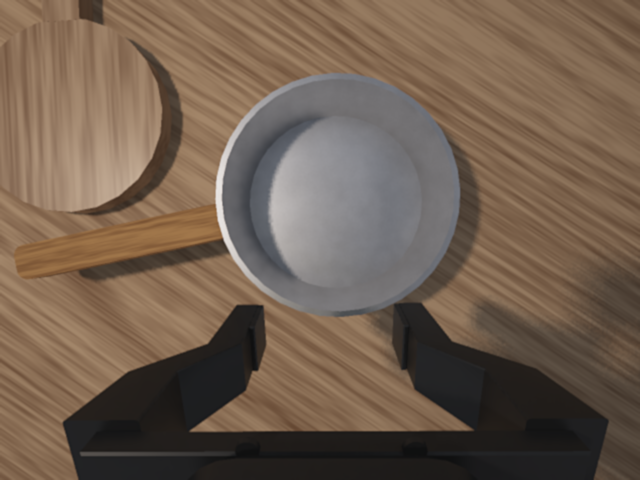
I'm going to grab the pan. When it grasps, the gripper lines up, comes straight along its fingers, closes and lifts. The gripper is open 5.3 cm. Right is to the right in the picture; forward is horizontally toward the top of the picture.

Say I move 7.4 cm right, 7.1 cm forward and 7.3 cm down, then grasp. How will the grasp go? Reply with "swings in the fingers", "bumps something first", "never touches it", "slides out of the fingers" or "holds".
swings in the fingers

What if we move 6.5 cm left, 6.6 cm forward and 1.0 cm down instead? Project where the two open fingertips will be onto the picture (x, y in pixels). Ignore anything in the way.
(127, 172) and (243, 169)

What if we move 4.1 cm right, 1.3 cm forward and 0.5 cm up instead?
(364, 296) and (497, 294)

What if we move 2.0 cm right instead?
(313, 325) and (441, 323)

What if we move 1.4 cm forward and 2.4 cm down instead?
(274, 283) and (382, 282)

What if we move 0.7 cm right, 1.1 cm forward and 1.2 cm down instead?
(286, 293) and (403, 292)

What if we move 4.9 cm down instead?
(281, 302) and (375, 300)

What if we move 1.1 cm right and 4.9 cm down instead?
(300, 301) and (393, 300)

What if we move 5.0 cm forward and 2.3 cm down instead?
(274, 211) and (382, 209)
